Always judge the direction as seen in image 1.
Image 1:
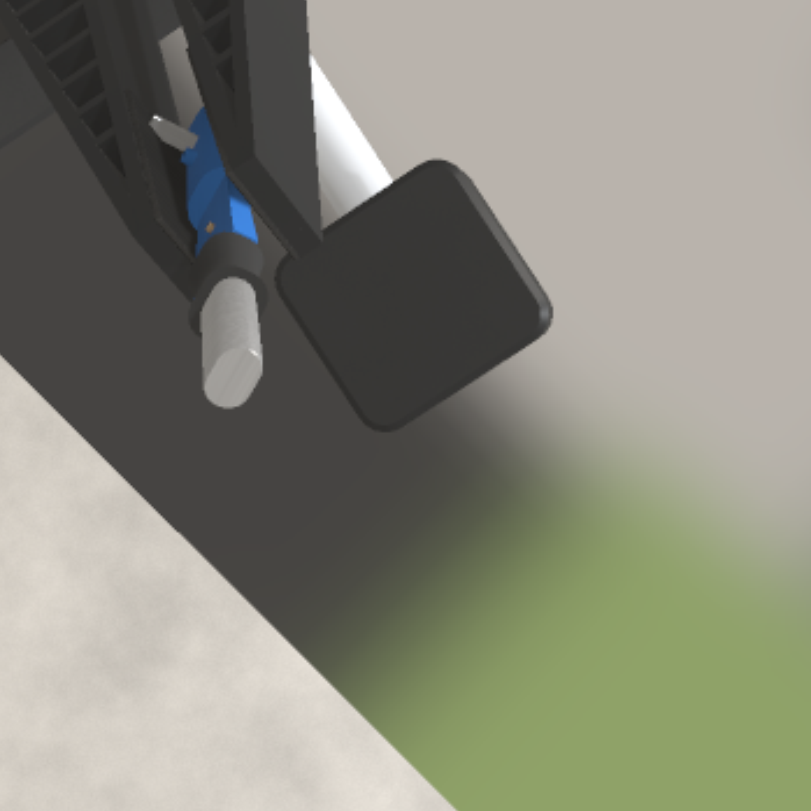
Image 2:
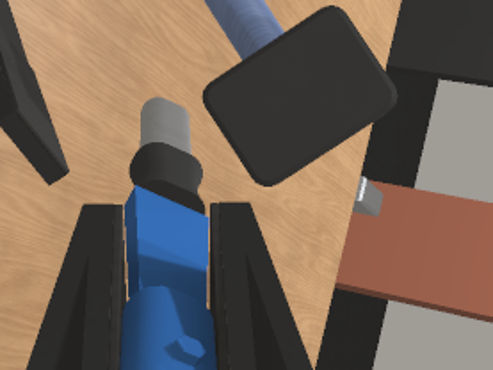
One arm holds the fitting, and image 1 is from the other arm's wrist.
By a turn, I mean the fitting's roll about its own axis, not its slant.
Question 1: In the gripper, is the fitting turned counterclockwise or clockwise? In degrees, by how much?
counterclockwise, 27°
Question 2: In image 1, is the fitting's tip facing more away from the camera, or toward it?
toward
